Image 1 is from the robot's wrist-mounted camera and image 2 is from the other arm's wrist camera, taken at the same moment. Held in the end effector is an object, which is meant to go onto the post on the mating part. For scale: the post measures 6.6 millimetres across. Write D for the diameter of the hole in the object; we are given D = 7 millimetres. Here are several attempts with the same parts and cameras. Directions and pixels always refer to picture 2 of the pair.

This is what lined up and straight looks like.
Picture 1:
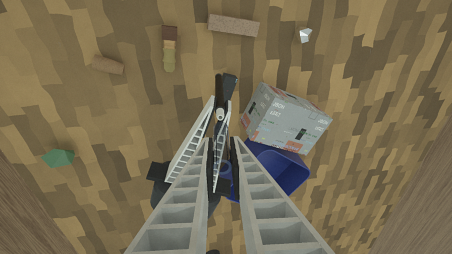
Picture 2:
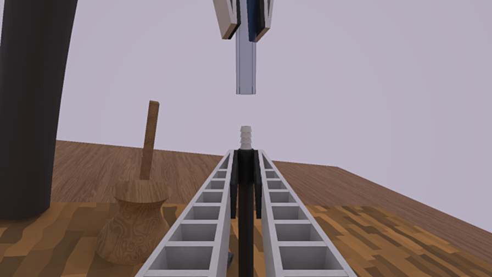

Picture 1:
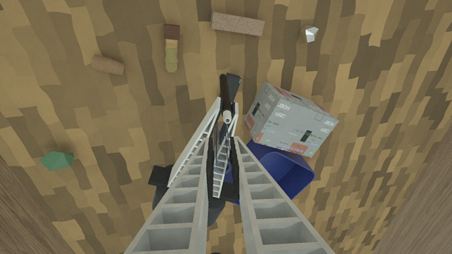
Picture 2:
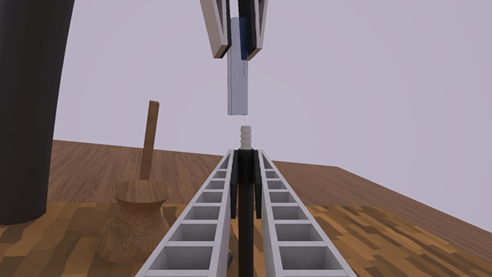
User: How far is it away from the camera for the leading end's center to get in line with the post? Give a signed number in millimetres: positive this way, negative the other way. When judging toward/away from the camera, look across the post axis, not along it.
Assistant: 4.0
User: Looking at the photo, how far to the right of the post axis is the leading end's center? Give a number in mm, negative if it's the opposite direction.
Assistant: -4.4
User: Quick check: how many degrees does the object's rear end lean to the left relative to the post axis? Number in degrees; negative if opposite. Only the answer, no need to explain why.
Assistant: 0.0
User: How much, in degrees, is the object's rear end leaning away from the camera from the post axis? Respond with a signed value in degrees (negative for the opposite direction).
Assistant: 0.0
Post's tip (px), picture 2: (246, 126)
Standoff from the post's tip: 6.2 mm
